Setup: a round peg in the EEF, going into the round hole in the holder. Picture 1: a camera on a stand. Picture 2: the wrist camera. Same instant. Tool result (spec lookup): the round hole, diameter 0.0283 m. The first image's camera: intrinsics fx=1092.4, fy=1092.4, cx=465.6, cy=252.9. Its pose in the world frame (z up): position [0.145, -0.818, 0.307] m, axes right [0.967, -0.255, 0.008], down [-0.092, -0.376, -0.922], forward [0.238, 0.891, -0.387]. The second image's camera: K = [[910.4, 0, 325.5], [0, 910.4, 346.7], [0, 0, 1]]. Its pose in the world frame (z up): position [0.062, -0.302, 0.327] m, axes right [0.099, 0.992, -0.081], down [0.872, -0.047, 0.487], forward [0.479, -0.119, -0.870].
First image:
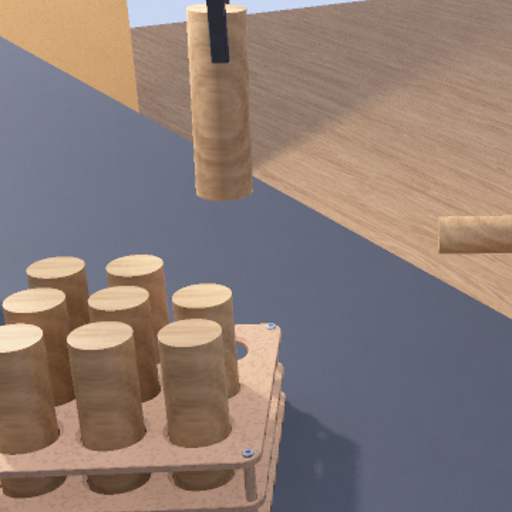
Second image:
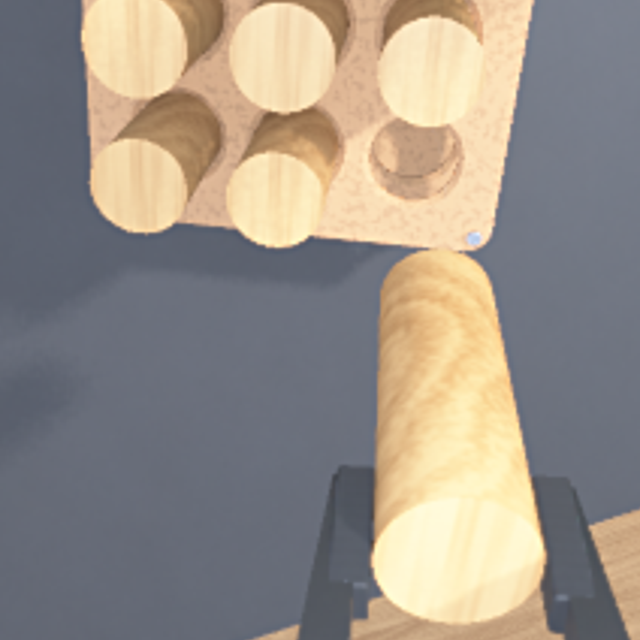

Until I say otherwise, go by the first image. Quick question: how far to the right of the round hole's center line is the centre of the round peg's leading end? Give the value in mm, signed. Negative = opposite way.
9
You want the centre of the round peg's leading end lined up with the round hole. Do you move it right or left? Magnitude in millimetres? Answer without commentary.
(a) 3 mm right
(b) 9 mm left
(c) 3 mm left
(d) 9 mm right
b
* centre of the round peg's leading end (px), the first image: (224, 192)
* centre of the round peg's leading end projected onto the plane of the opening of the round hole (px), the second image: (429, 185)
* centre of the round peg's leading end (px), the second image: (435, 299)
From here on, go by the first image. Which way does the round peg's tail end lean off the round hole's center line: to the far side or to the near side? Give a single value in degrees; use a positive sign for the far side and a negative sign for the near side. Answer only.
0.9
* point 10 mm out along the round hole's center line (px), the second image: (413, 170)
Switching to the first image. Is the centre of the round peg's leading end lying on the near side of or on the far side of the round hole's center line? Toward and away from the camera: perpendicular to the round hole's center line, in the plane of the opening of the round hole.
far side
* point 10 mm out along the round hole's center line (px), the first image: (218, 331)
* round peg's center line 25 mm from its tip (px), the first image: (222, 142)
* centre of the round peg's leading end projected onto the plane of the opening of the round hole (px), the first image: (237, 343)
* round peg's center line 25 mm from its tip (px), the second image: (440, 353)
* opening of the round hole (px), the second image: (413, 160)
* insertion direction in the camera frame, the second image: [0.08, -0.49, 0.87]
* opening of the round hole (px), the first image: (220, 349)
